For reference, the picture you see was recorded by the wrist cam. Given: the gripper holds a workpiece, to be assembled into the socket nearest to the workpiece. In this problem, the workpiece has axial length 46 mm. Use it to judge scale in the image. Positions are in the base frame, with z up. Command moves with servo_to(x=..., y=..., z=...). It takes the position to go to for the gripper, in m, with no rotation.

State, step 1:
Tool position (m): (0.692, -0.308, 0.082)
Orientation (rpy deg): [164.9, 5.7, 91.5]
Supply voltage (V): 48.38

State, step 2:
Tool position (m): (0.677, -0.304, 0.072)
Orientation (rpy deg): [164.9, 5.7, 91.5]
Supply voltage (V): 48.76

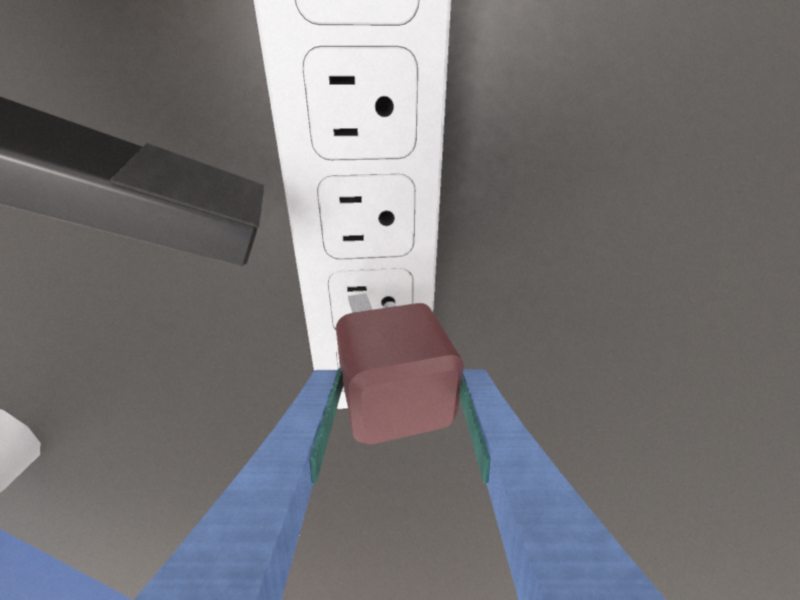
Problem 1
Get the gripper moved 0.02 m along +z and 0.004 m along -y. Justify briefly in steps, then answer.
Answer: Now at (0.677, -0.304, 0.072)
Move by (0.000, -0.004, 0.020)
x: 0.677 + 0.000 = 0.677
y: -0.304 - 0.004 = -0.308
z: 0.072 + 0.020 = 0.092
Answer: servo_to(x=0.677, y=-0.308, z=0.092)
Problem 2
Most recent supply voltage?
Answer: 48.76 V
